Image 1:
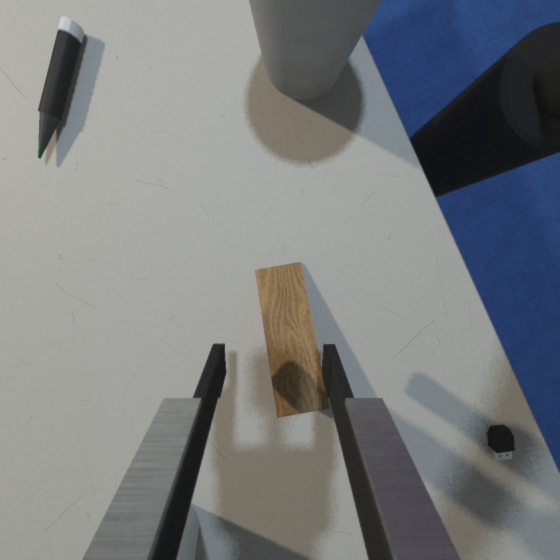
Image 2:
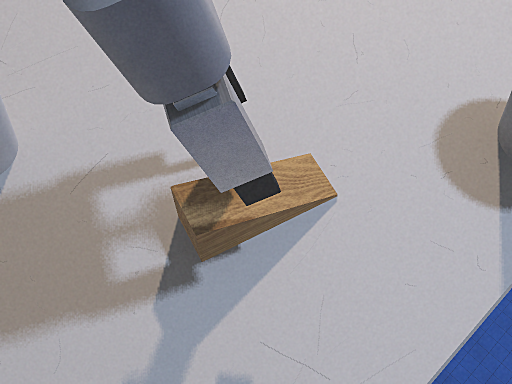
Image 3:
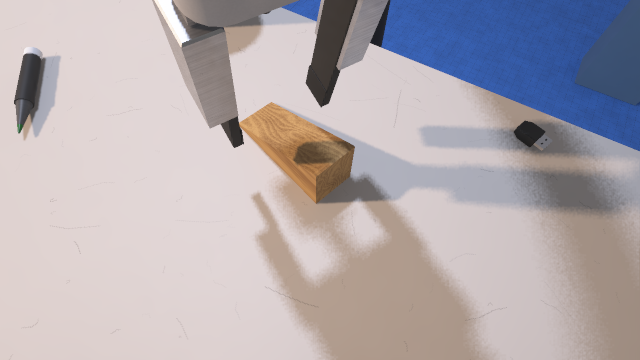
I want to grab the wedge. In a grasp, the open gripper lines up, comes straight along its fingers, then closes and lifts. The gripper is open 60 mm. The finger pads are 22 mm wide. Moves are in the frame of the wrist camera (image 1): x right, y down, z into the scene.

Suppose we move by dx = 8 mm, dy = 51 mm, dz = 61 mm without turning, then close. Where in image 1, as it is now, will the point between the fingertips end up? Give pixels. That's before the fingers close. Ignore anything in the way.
(285, 399)

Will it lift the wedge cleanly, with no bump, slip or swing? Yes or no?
No

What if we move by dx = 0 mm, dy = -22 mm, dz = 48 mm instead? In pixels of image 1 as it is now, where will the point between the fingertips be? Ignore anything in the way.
(275, 313)

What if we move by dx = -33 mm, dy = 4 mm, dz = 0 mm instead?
(221, 364)
